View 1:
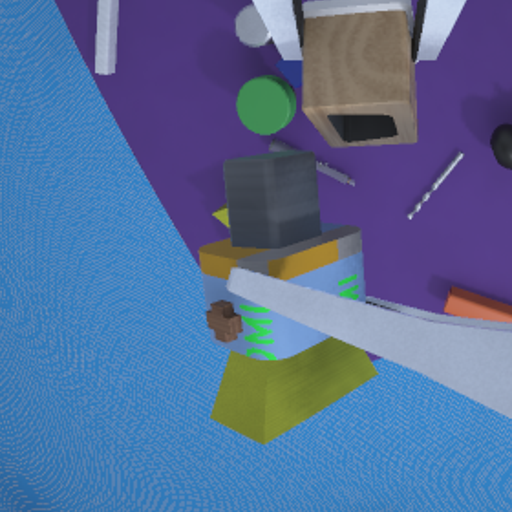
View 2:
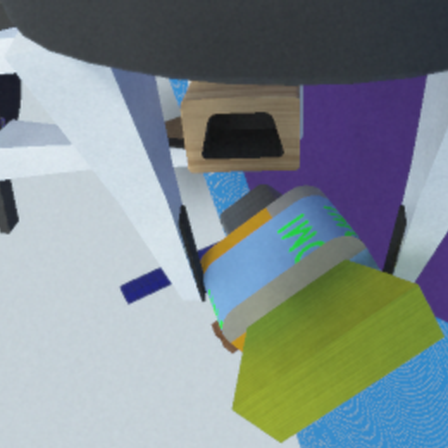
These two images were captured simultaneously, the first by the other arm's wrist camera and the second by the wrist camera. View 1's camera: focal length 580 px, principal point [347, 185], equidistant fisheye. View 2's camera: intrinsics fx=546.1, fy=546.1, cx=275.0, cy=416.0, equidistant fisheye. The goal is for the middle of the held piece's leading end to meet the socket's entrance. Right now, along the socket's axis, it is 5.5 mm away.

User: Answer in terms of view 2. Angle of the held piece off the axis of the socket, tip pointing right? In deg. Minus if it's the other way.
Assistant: -19.6
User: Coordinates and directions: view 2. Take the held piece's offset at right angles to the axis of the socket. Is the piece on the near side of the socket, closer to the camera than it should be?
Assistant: No
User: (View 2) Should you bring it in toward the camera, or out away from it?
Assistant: In toward the camera
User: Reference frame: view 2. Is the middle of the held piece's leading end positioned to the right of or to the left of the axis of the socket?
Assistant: Right
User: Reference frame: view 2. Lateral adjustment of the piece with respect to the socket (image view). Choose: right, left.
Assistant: Left
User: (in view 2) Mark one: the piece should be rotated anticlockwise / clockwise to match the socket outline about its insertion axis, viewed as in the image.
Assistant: clockwise
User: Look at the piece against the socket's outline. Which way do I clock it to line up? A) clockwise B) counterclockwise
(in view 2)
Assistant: A
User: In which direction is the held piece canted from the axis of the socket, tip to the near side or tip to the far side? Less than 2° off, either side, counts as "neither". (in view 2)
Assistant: Far side
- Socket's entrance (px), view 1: [365, 127]
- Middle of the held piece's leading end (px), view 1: [274, 154]
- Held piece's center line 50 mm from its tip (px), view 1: [289, 319]
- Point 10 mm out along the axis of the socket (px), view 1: [366, 163]
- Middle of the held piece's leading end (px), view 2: [252, 212]
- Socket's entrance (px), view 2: [241, 136]
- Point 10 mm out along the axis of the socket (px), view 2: [239, 149]
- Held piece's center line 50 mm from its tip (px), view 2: [305, 303]
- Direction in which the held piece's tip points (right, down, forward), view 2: [-0.32, -0.76, 0.56]
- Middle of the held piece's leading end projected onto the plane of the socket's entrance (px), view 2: [253, 204]
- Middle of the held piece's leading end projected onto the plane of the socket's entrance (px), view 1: [274, 136]
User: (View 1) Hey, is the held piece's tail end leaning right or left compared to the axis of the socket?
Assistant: Right
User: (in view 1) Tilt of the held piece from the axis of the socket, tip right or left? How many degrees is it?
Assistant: Left, 4.4°
